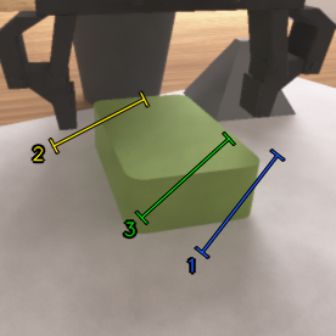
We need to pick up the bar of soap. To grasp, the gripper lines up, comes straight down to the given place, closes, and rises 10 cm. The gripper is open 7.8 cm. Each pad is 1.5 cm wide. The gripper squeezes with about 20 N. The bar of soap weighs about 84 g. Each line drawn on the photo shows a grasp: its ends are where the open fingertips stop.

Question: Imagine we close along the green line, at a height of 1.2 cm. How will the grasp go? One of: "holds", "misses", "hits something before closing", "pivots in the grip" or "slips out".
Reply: holds
